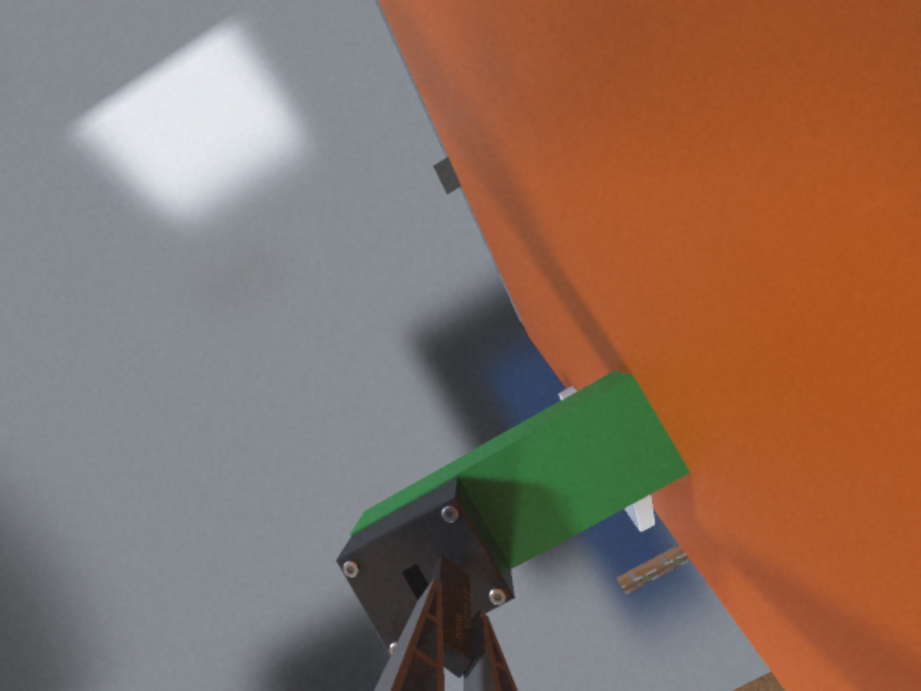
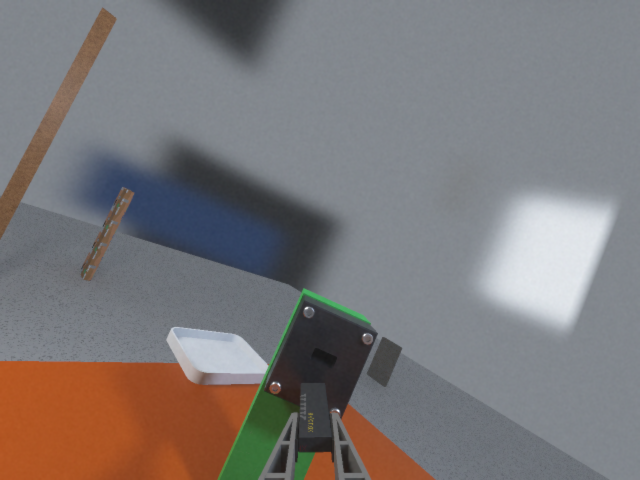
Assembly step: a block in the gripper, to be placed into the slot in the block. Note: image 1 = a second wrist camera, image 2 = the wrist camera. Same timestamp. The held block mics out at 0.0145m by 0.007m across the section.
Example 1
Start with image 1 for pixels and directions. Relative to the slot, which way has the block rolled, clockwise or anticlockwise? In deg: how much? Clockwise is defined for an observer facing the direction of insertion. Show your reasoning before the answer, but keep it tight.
Across its tip, its midline runs from (437, 561) to (465, 582)
Matched to the slot, that would run from (442, 556) to (460, 587)
So it's rolled about 24° anticlockwise
=> 24° anticlockwise
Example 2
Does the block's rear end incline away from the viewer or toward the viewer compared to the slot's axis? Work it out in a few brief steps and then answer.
If it were straight, the block would be seen about 30° from end-on
It's seen about 28° from end-on
Its rear end leans 30 - 28 = 2° toward the viewer, so its tip points away from the viewer
=> toward
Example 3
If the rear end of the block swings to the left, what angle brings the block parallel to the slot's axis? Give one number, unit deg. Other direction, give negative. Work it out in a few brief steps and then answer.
Tip at (451, 571)
30 mm back along its center line: (448, 619)
If it were straight, that would be at (445, 622)
The difference has a component of 2.7 px to the right
At about 2.95 px/mm, that's 2.7 / 2.95 = 0.9 mm
Its rear end leans asin(0.9 / 30) = 2° that way, so its tip points to the left
=> +2
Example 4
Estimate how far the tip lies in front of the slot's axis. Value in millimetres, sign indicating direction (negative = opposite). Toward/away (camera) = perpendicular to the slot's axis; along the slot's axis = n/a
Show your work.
Image 1: tip at (451, 571), slot at (417, 583)
Image 2: tip at (312, 388), slot at (323, 358)
Let g be the gap along the axis, d the offset away from image 1's camera, and s the offset to the right in image 1
s ≈ 13.0 mm
In image 1 it looks -7.1 mm out along the axis: 0.53 g + 0.84 d - 0.05 s = -7.1
In image 2 it looks 15.1 mm out along the axis: 0.35 g - 0.91 d + 0.22 s = 15.1
Solving: g = 5.7 mm, d = -11.3 mm
=> +11.3
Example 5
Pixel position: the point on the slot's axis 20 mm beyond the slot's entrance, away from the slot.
(410, 614)
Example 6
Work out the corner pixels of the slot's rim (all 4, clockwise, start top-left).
(401, 572), (416, 563), (434, 594), (419, 603)
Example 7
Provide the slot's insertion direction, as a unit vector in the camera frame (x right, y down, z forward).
[0.06, -0.02, 1.00]
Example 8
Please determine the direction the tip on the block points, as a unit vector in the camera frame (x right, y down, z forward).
[0.03, 0.01, 1.00]
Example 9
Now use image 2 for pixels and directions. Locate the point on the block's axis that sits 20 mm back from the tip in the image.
(313, 408)
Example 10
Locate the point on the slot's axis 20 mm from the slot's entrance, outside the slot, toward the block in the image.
(326, 371)
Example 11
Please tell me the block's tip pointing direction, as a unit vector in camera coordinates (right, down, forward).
[-0.03, 0.00, 1.00]
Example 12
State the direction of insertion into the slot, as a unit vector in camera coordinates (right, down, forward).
[-0.04, 0.05, 1.00]
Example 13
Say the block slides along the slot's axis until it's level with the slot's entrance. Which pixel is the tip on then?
(312, 384)
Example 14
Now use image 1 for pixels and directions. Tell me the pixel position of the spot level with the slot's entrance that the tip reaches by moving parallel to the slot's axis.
(452, 564)
